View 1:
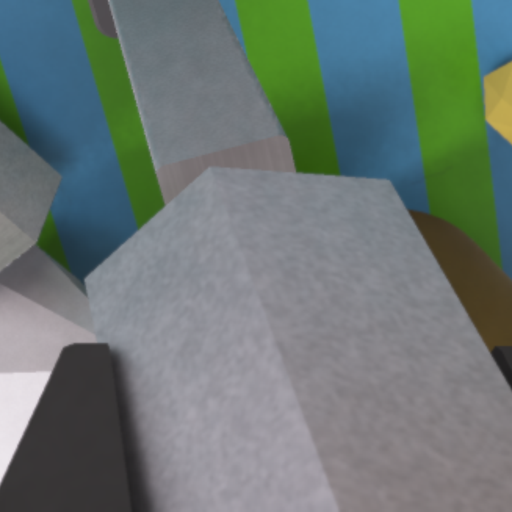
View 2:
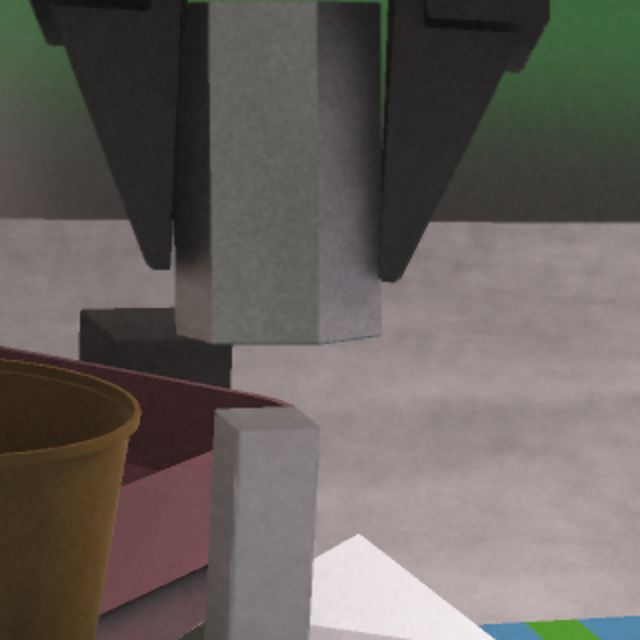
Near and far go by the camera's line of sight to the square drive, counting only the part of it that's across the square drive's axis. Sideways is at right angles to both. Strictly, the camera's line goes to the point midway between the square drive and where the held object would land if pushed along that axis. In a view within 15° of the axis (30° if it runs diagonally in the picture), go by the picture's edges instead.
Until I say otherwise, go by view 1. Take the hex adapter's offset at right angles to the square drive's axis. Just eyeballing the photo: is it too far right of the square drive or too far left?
It's too far left.

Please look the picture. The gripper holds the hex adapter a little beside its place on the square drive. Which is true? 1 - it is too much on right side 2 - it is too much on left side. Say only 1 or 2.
2

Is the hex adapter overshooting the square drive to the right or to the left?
left

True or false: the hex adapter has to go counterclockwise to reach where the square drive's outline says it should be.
False.

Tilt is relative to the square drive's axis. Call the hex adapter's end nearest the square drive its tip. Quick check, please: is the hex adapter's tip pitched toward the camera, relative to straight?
Yes

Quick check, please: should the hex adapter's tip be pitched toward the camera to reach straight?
No
